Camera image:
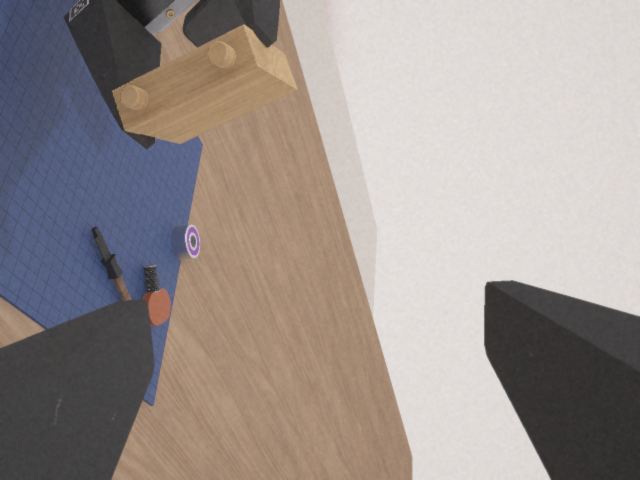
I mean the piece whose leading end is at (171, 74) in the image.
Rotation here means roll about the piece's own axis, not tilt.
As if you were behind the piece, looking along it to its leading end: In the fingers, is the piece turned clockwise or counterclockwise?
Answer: Counterclockwise

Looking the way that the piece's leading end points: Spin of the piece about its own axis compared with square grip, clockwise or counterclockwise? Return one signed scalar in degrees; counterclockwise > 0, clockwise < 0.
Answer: 15

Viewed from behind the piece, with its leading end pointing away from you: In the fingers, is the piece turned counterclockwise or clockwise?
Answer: Counterclockwise

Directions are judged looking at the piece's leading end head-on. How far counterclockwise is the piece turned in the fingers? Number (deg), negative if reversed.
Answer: -15
